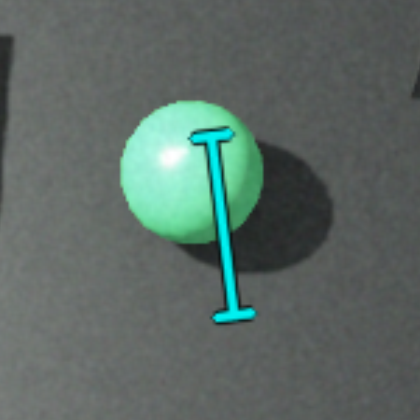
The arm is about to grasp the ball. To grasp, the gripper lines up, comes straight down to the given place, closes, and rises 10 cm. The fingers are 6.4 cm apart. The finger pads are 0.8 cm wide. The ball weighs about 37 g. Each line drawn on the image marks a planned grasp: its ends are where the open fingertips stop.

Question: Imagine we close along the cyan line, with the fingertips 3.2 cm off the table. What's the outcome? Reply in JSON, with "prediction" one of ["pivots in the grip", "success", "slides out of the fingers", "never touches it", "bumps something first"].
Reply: {"prediction": "bumps something first"}
